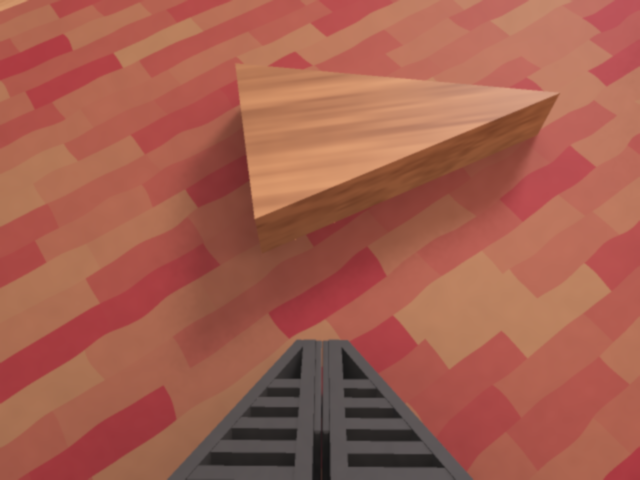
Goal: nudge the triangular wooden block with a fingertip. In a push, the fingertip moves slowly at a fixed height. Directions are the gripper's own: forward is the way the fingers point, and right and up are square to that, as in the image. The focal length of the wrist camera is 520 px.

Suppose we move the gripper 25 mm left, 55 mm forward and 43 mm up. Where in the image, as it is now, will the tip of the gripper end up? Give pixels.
(239, 129)

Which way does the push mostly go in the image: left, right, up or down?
up

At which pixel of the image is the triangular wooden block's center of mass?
(351, 141)

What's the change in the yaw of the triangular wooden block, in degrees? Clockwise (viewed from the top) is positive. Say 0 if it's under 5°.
50

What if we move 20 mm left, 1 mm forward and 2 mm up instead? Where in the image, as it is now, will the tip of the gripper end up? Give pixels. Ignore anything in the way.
(232, 358)

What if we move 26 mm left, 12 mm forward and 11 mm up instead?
(214, 295)
